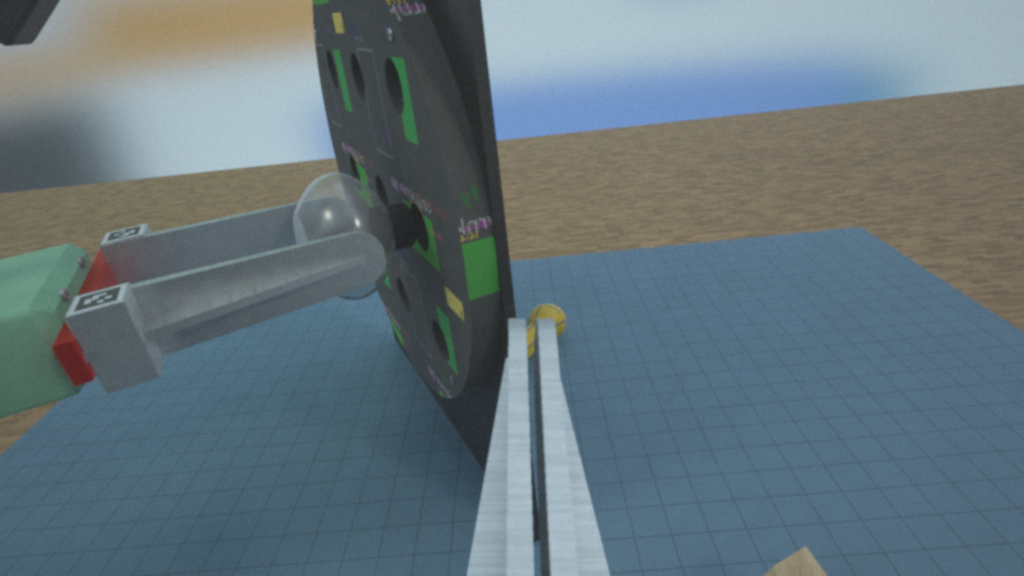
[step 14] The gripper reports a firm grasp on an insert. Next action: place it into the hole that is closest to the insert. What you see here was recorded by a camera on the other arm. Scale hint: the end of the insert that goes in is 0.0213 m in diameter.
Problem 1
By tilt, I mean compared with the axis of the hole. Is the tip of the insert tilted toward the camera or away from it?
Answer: away
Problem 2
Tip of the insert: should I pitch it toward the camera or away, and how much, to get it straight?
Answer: Toward, 6°
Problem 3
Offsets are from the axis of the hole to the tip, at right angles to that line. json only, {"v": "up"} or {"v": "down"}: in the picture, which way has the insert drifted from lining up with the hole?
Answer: {"v": "up"}
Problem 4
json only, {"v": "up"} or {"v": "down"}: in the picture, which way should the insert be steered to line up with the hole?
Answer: {"v": "down"}
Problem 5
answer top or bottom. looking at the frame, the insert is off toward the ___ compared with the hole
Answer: top
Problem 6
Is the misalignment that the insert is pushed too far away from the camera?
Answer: Yes
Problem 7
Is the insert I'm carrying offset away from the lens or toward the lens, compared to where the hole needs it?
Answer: It's offset away from the lens.
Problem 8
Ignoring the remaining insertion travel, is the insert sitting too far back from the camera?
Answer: Yes.
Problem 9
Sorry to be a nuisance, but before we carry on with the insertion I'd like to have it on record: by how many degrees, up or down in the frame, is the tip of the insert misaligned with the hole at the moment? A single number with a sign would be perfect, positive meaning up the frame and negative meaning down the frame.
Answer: -3°
